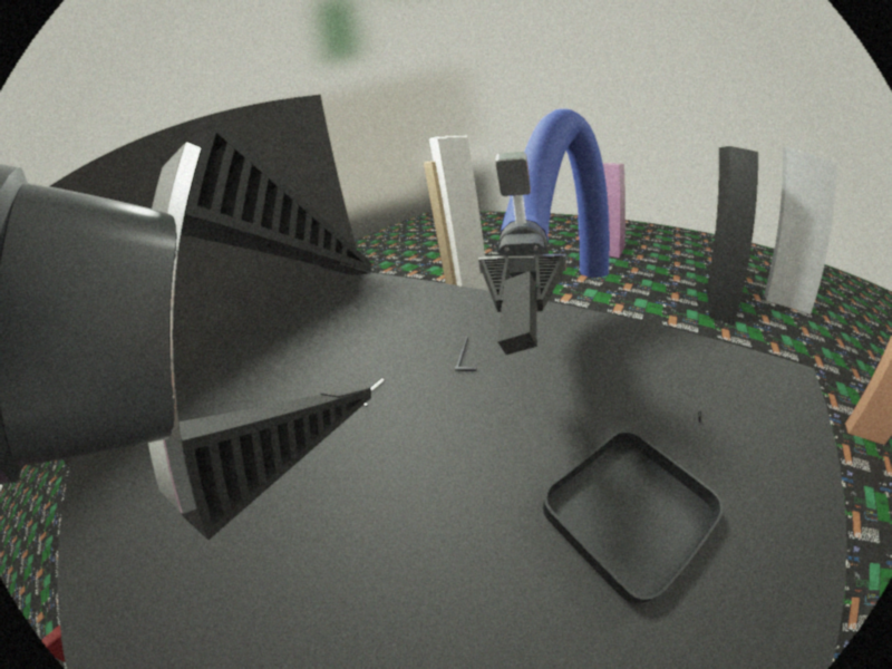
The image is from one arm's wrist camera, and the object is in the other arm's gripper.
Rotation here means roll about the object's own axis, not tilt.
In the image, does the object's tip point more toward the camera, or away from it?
Toward

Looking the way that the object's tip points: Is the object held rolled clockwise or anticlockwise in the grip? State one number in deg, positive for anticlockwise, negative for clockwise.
-21

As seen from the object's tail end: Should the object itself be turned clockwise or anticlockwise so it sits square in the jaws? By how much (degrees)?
Anticlockwise, 21°

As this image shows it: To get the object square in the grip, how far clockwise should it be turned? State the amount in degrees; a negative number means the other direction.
+21
